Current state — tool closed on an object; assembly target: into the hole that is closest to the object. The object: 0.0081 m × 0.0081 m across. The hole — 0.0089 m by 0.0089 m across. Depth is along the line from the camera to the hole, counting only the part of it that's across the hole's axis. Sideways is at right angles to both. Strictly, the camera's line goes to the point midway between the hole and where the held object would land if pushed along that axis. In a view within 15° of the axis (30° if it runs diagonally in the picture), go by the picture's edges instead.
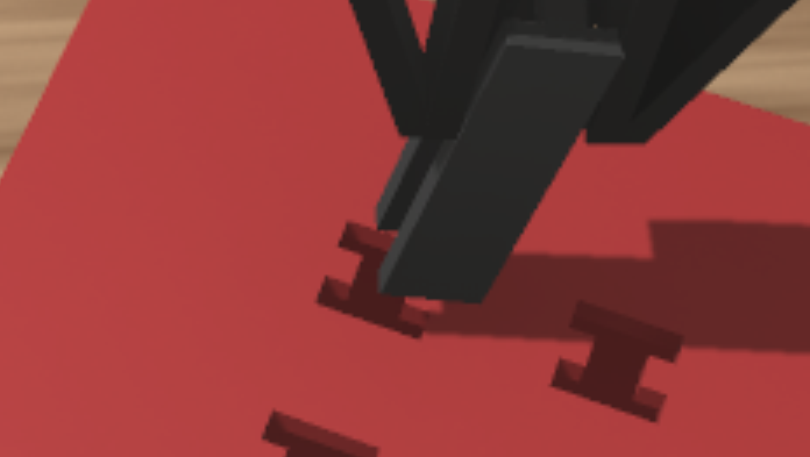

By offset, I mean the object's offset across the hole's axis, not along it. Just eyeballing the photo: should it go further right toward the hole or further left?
It should go further left.
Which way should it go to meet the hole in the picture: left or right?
Left
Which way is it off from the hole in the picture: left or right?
Right
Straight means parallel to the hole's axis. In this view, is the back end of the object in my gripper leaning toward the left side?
No
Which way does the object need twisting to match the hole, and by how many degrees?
Clockwise, 20°
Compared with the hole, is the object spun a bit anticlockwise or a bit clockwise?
anticlockwise
